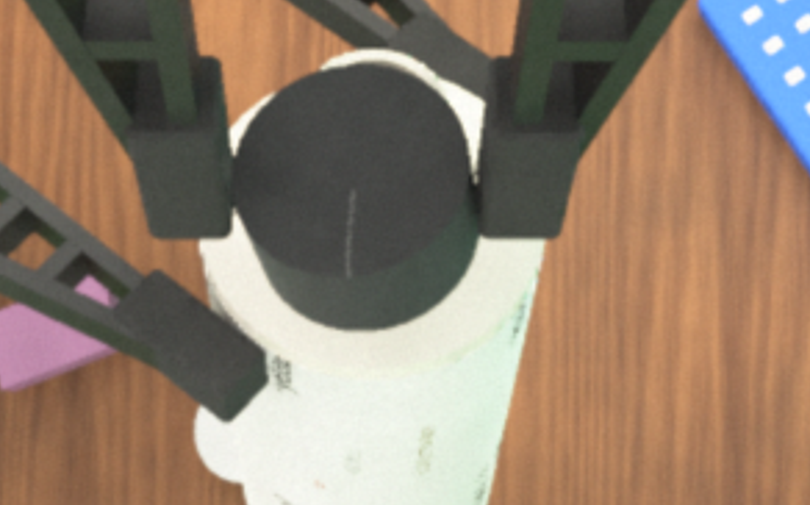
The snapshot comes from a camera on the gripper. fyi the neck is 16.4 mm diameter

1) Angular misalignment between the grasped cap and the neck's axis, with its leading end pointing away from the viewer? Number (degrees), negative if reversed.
+3

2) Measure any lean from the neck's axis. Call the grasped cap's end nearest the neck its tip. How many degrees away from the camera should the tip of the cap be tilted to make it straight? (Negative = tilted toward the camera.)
-3°

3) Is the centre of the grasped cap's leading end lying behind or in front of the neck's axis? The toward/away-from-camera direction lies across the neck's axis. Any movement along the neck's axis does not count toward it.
in front

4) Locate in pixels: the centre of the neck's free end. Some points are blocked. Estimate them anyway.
(374,111)

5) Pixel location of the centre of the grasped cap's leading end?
(368,230)

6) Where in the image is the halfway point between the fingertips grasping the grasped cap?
(355,202)

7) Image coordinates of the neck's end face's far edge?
(375,48)

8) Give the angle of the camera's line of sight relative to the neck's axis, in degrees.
35 degrees

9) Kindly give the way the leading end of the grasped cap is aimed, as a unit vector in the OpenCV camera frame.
[0.15, 0.35, 0.92]

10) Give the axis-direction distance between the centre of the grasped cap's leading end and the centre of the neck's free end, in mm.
1.9 mm

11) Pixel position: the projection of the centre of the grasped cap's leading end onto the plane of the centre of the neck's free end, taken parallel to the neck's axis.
(368,240)
